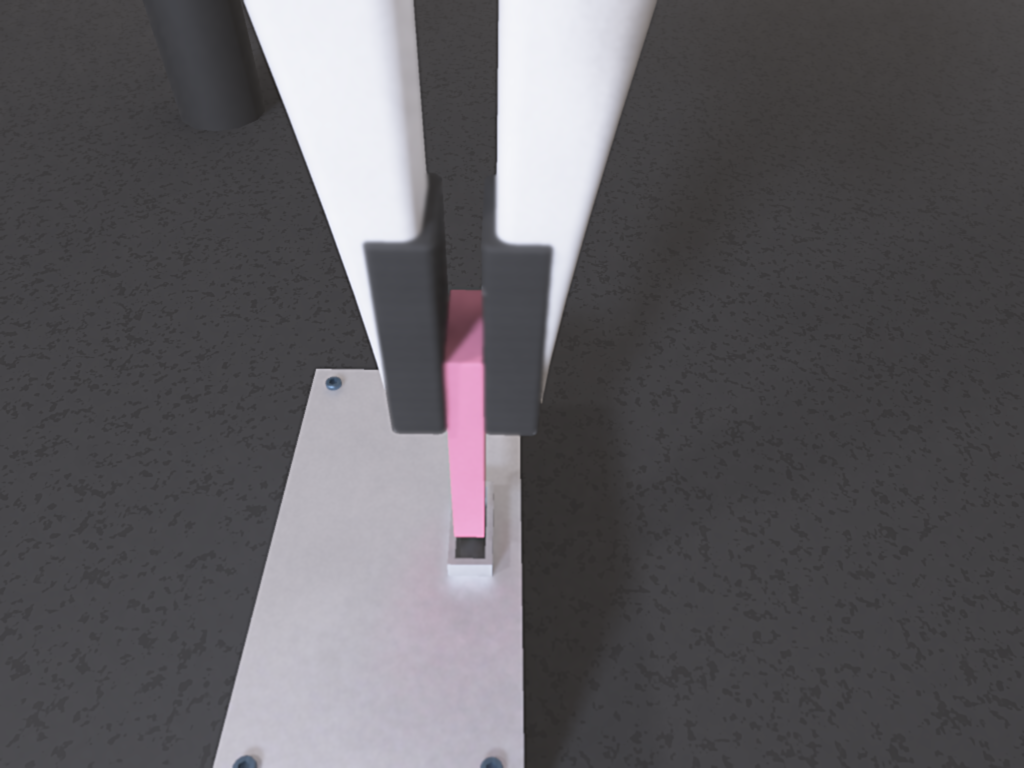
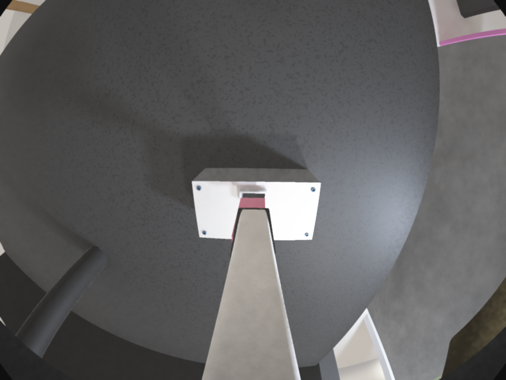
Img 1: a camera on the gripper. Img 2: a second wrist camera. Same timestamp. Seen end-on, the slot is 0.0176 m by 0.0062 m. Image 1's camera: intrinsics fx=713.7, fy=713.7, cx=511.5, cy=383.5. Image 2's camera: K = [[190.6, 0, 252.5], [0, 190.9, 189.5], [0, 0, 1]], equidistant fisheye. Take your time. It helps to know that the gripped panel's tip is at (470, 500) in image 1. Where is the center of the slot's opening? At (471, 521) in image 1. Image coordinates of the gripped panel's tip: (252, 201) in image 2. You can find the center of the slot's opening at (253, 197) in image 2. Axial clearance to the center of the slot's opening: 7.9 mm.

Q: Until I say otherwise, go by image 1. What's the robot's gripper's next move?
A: It's lined up and straight, so slide it straight in.
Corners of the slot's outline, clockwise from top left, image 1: (458, 486), (487, 486), (485, 558), (454, 558)
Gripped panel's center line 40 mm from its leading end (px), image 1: (466, 360)
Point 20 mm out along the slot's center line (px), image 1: (469, 464)
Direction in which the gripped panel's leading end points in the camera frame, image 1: [-0.02, 0.69, 0.73]
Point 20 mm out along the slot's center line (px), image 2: (252, 209)
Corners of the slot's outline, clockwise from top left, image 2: (241, 193), (265, 193), (264, 201), (241, 200)
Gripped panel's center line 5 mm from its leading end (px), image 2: (252, 204)
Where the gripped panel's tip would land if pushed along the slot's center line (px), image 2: (253, 197)
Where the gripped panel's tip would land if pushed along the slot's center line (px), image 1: (471, 521)
